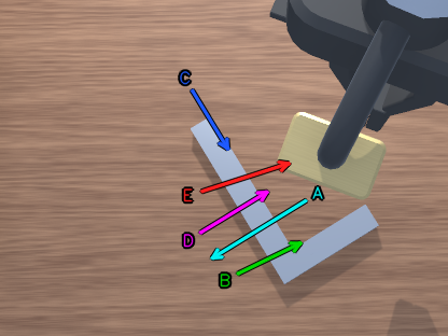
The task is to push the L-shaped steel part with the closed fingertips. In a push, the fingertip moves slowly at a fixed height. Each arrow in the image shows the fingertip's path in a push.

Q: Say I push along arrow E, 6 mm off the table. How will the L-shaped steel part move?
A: It slides, and turns clockwise by about 45° (seen from above).
